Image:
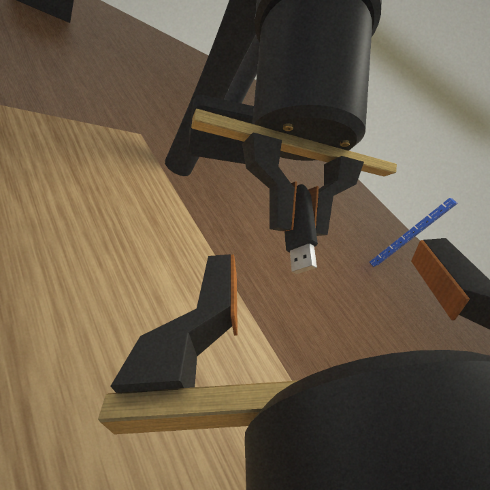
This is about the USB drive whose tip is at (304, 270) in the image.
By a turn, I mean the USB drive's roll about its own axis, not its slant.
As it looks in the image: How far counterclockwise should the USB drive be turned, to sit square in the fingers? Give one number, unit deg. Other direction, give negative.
25
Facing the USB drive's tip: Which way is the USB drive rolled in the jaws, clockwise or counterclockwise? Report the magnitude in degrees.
Clockwise, 25°
